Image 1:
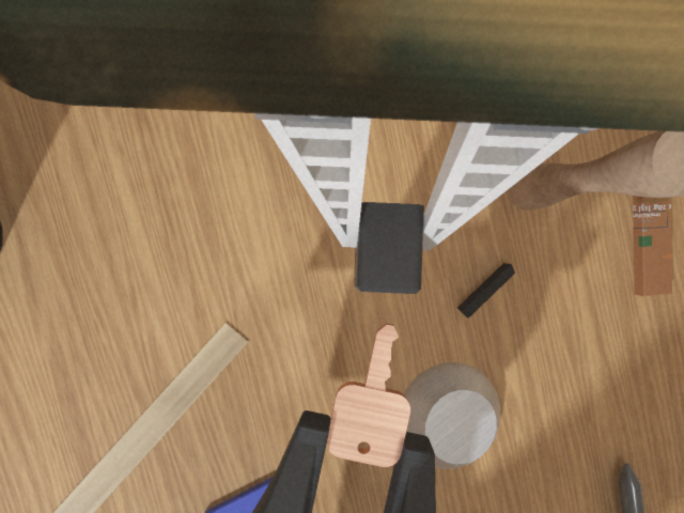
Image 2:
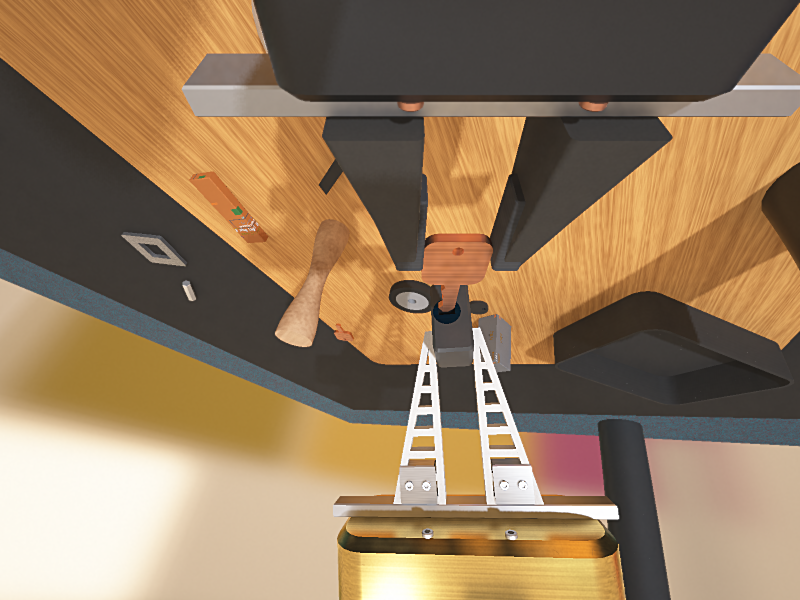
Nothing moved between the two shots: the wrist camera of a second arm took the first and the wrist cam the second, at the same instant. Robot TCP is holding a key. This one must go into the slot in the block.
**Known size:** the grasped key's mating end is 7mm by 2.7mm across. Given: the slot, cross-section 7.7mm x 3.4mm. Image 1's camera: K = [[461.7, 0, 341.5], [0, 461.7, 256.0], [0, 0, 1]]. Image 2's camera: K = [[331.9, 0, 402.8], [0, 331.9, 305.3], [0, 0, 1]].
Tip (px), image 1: (390, 324)
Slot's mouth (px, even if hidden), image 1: (388, 291)
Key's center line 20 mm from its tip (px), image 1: (376, 386)
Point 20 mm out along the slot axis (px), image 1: (386, 355)
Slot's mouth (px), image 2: (446, 311)
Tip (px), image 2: (445, 309)
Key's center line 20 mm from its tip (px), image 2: (450, 281)
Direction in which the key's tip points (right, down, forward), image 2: [0.00, 0.54, 0.84]
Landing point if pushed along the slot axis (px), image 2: (446, 318)
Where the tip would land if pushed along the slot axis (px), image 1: (391, 292)
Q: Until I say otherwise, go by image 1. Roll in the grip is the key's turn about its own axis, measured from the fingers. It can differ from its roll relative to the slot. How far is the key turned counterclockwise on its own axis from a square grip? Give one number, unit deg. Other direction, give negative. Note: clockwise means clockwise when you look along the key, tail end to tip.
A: -0.2
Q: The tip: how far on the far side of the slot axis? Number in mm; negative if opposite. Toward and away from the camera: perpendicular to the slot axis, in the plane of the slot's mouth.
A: -3.6
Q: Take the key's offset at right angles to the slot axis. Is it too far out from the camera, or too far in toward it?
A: Too far in toward the camera, 3.6 mm.
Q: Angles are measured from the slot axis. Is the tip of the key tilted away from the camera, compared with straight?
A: No
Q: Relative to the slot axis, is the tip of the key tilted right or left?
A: Right
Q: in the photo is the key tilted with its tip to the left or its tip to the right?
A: right
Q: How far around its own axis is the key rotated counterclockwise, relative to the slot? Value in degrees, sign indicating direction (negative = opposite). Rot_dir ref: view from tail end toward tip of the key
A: -0.2
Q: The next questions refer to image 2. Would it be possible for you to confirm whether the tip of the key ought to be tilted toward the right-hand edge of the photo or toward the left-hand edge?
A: It ought to be tilted toward the right-hand edge.
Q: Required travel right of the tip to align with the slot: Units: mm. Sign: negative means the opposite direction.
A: 0.5
